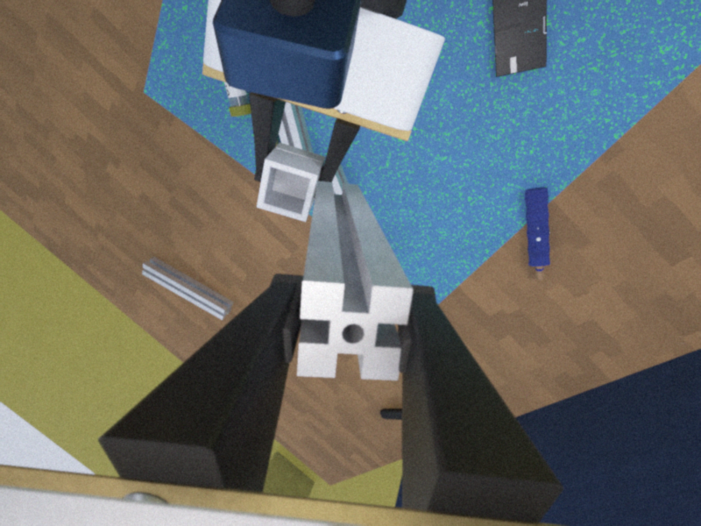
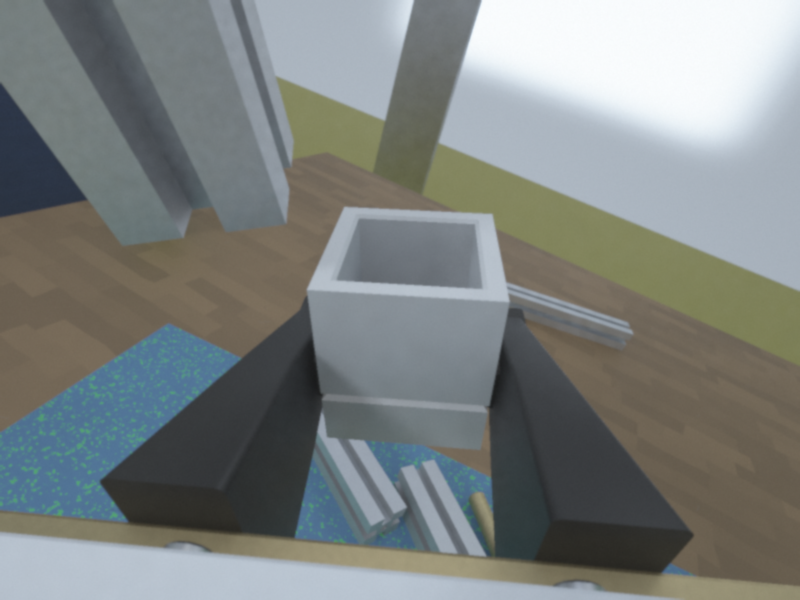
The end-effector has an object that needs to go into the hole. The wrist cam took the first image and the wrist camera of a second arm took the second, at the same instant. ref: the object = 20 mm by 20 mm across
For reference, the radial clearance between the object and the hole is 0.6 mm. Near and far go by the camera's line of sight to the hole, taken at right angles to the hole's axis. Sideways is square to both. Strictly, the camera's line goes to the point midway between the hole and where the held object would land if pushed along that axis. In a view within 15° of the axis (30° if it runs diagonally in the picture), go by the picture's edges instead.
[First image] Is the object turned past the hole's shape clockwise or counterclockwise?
counterclockwise
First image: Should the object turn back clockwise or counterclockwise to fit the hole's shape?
clockwise
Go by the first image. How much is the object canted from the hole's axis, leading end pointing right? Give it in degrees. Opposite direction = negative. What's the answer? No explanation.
-2
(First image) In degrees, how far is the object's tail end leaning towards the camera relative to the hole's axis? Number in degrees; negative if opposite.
+14
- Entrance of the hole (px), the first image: (286, 191)
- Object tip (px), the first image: (335, 202)
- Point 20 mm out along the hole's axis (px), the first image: (277, 207)
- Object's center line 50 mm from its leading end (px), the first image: (339, 228)
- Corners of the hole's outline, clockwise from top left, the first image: (270, 167), (310, 179), (301, 214), (263, 203)
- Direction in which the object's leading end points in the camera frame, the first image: [-0.06, -0.34, 0.94]
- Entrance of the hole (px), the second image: (413, 246)
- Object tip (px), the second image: (217, 187)
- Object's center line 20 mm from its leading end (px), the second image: (141, 22)
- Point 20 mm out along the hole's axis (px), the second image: (417, 116)
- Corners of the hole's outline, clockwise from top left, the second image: (358, 215), (475, 221), (483, 286), (335, 278)
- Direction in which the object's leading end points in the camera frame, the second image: [0.07, 0.65, 0.76]
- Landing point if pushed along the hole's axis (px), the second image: (235, 260)
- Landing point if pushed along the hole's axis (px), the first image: (338, 194)
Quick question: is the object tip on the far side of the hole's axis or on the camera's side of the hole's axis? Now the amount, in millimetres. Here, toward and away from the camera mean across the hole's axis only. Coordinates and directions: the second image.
Camera's side, 0.1 mm
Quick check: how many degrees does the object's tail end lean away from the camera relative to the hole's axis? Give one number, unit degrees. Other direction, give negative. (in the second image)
-12
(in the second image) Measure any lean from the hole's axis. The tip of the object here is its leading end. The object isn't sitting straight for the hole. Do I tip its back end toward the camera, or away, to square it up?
Away
